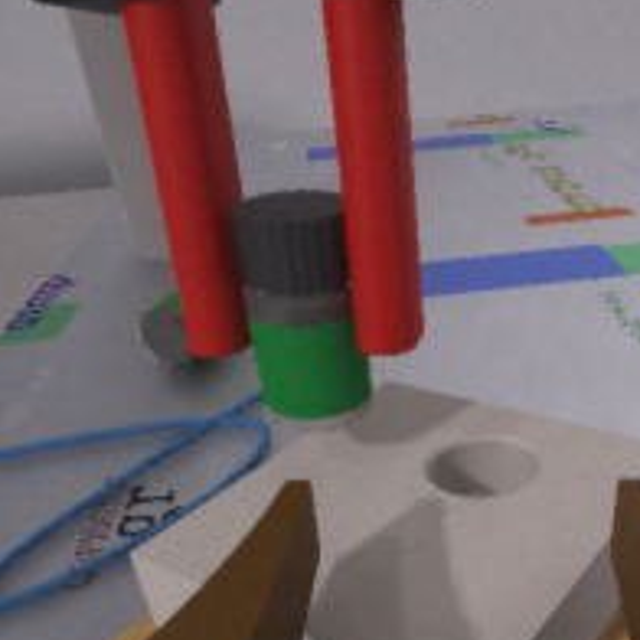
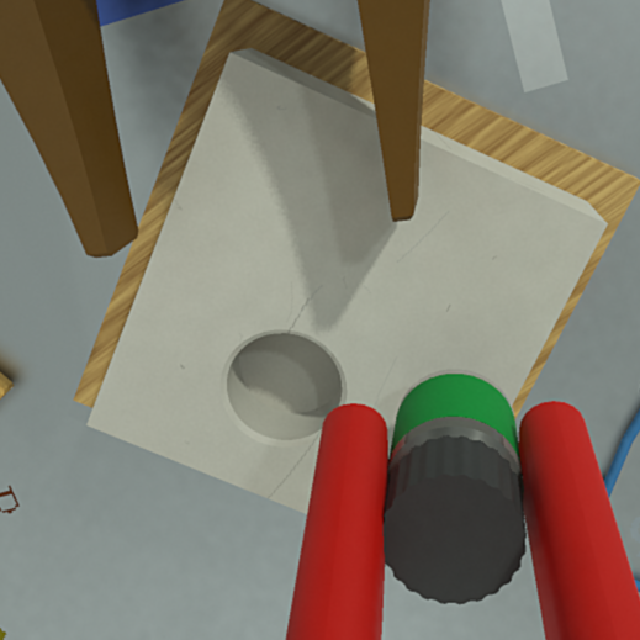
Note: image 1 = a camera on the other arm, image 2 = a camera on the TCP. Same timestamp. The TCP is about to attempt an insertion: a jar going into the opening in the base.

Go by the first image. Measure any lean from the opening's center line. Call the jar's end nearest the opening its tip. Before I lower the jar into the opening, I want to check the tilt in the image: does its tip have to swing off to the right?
Yes
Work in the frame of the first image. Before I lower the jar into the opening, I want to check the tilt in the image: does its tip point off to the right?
No
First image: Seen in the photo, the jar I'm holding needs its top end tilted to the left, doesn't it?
Yes
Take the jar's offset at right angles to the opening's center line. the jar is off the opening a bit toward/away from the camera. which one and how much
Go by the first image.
away, 9.1 mm
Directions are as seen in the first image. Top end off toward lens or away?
toward
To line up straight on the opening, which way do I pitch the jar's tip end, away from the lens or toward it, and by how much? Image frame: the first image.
Toward the lens, 2°
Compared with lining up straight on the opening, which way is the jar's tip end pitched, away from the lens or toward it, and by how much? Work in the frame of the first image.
Away from the lens, 2°
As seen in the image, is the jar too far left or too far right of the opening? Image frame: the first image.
Too far left
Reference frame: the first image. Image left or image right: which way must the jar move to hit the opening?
Image right
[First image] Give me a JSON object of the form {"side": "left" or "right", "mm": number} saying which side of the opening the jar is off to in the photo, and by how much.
{"side": "left", "mm": 30.9}
